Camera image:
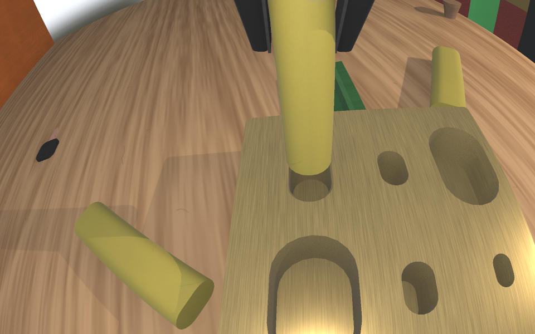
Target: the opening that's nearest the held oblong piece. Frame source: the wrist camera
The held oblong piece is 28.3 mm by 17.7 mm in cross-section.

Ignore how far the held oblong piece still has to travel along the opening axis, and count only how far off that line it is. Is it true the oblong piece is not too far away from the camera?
Yes
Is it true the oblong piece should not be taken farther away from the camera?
No
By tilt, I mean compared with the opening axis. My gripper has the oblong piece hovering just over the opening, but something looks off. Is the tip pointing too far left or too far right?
Too far left.
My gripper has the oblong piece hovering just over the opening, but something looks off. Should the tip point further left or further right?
Further right.
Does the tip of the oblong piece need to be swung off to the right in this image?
Yes.
